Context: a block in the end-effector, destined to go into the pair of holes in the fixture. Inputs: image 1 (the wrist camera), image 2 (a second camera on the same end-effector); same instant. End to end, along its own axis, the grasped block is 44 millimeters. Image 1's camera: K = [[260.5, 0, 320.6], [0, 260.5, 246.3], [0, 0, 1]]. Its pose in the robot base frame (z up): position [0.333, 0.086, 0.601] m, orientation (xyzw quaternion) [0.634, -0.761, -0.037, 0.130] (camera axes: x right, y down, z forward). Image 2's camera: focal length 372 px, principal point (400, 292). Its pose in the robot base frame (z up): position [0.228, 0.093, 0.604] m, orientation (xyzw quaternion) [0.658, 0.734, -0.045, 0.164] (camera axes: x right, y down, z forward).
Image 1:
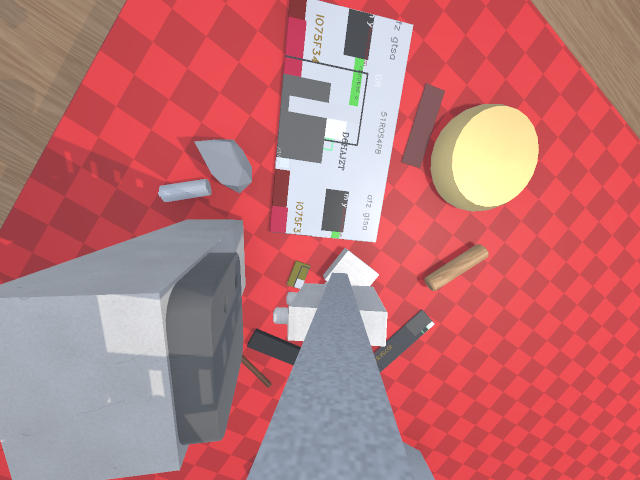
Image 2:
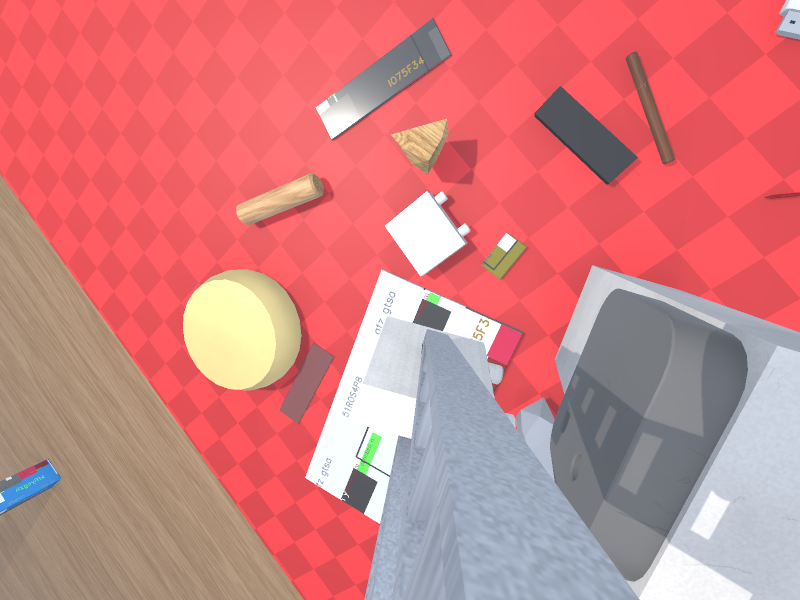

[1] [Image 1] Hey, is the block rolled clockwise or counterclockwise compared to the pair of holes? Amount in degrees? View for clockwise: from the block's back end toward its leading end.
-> Clockwise, 9 degrees
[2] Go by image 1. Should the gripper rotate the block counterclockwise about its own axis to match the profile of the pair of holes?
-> Yes
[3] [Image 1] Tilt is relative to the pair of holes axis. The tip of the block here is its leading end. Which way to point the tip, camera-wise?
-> Toward the camera.
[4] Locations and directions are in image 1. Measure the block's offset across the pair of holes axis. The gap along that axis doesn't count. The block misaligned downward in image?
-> Yes
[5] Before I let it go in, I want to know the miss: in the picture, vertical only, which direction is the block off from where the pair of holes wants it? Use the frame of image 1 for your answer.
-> Down
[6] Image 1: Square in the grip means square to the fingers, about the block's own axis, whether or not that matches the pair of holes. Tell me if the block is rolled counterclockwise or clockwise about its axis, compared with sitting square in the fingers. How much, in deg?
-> Clockwise, 9 degrees
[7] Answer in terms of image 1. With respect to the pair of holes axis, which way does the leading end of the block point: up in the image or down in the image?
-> Up
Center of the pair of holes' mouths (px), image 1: (231, 291)
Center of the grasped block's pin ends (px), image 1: (281, 305)
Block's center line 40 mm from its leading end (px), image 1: (368, 310)
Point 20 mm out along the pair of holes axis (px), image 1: (276, 289)
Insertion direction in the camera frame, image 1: [-0.99, 0.01, -0.15]
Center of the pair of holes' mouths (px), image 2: (569, 441)
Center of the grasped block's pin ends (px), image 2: (506, 398)
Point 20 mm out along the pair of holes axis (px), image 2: (506, 416)
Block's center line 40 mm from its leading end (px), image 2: (384, 364)
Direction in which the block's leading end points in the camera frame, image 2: [0.96, 0.26, -0.02]
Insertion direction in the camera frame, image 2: [0.92, 0.31, -0.24]
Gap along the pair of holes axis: 22.4 mm
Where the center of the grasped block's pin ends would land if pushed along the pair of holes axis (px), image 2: (579, 427)
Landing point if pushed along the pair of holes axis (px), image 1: (231, 307)
